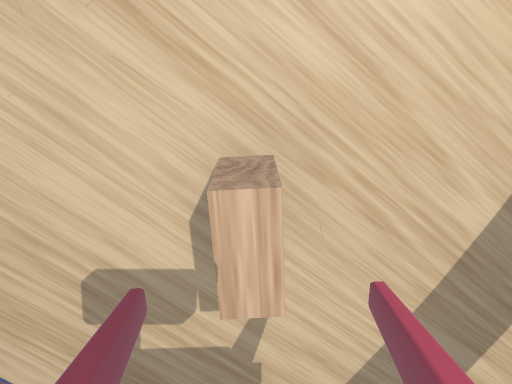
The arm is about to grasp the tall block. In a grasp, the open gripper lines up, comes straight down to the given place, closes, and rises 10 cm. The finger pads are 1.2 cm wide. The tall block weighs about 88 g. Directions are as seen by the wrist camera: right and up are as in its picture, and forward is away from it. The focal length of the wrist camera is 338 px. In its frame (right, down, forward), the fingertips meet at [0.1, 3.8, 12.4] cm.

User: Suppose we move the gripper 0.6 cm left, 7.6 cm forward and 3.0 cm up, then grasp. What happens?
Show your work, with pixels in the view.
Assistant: Open fingertips: [178, 207] and [316, 203]
Their height above the table: 1.9 cm
Way in: clear.
The fingers overlap it by 4.4 cm from their tips.
Width at the pads: 3.3 cm
Once gripped, the pads press on it head-on.
Weight: about 88 g
Center of mass: [249, 229], 0.9 cm horizontally from the middle of where it's gripped
The pads can hold that.
Answer: It's held firmly, and lifts cleanly.

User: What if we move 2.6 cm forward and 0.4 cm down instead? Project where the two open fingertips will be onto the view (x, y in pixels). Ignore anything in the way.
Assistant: [164, 290] and [349, 285]

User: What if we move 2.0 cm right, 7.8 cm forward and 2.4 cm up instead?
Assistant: [221, 218] and [359, 215]

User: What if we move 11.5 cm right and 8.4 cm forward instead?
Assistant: [376, 256] and [509, 252]
